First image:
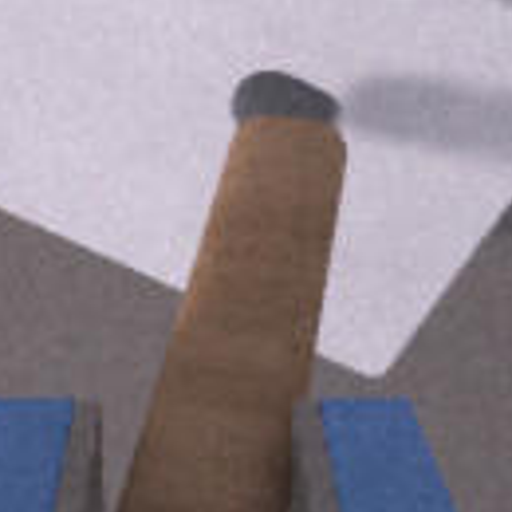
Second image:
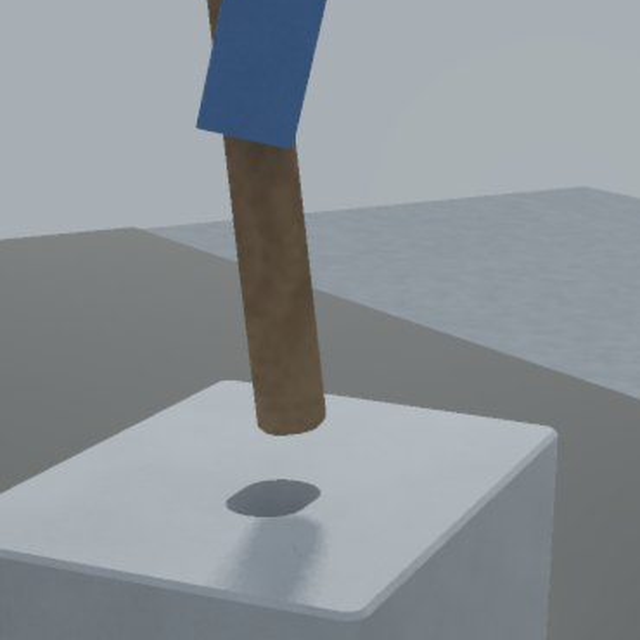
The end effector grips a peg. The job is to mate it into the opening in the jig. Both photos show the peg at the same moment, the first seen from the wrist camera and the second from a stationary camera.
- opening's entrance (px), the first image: (288, 115)
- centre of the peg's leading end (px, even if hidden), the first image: (290, 143)
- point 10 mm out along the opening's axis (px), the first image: (281, 150)
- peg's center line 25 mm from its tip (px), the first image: (258, 277)
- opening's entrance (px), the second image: (273, 497)
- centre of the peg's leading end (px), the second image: (292, 424)
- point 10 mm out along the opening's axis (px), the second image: (275, 435)
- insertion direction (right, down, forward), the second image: [-0.06, 0.98, 0.18]
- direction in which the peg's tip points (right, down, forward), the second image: [0.09, 0.99, 0.14]
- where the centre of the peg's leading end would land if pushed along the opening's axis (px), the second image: (290, 501)
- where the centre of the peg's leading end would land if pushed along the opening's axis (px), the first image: (297, 100)

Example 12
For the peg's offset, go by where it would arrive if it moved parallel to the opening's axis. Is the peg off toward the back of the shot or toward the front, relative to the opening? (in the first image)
Toward the front

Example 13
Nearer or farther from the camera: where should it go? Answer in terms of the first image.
farther

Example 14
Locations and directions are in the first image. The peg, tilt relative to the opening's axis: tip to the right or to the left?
right

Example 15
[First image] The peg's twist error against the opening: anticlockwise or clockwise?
The twist error is anticlockwise.

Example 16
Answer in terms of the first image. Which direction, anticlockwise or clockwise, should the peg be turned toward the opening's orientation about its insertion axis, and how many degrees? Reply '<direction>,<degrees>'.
clockwise,25

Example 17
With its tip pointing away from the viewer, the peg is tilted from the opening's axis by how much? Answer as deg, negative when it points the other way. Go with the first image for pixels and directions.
-8

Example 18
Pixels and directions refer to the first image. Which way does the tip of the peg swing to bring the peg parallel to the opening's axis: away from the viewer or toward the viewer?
away

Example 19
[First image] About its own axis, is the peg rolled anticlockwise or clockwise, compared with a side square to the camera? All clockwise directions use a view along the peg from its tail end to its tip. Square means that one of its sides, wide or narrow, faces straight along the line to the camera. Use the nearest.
anticlockwise

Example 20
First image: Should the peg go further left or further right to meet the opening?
left

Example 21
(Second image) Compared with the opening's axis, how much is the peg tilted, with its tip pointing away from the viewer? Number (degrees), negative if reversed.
-4

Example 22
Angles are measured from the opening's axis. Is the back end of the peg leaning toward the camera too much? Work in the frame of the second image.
No
